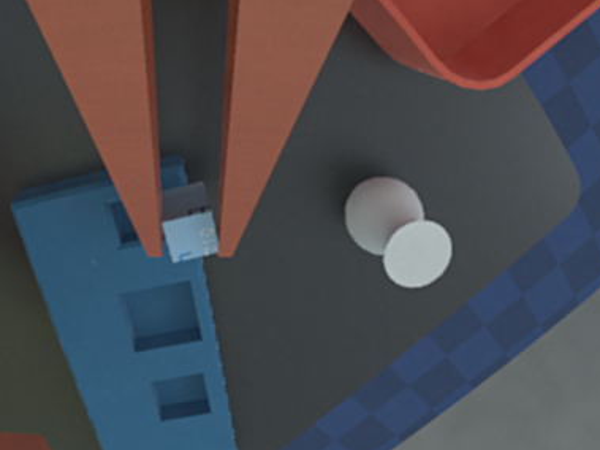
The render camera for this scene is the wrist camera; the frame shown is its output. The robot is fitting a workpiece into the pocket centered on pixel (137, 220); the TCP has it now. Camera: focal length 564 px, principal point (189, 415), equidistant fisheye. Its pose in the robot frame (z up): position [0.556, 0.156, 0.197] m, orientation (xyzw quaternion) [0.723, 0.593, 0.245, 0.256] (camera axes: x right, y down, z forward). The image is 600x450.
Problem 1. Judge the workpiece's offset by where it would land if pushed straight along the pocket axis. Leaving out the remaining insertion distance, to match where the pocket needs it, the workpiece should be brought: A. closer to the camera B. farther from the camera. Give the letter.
B

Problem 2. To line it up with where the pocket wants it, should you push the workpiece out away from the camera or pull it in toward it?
Push out

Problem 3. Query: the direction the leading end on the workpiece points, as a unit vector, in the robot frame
[-0.16, -0.02, -0.99]

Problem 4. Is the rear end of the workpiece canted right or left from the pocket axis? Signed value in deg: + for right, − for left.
3

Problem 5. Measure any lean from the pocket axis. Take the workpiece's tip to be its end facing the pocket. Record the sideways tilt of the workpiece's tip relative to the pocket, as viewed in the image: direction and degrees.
Left, 3°

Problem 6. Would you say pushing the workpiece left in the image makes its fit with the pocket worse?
No

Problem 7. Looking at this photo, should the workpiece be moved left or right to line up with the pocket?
It should be moved left.

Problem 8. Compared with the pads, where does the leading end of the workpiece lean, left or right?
Left

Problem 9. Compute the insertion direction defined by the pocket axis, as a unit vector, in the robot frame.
[0.00, 0.00, -1.00]

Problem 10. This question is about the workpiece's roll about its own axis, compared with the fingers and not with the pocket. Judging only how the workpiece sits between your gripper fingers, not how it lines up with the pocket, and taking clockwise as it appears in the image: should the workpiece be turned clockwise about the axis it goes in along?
Yes

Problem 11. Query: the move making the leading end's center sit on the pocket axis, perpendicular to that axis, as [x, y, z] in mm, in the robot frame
[3.5, -17.1, 0.0]

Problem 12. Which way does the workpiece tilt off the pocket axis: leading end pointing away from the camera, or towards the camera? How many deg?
9 degrees towards

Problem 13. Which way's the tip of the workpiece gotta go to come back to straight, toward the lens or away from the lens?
Away

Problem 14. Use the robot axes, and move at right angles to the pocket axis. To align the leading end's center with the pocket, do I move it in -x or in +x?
+x

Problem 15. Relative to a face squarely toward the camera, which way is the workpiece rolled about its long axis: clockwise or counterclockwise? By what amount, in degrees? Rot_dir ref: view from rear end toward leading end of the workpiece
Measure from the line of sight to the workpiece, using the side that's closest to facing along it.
3 degrees counterclockwise

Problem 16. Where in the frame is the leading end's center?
(185, 205)

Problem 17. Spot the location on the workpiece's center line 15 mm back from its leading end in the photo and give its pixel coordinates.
(189, 228)

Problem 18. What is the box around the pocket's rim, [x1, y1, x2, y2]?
[109, 194, 164, 245]

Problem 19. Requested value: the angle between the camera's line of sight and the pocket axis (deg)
22

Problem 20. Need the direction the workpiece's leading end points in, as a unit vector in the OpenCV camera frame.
[-0.10, -0.76, 0.64]

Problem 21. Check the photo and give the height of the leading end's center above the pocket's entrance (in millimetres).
4.0

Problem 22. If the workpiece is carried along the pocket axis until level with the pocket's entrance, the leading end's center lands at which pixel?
(184, 201)
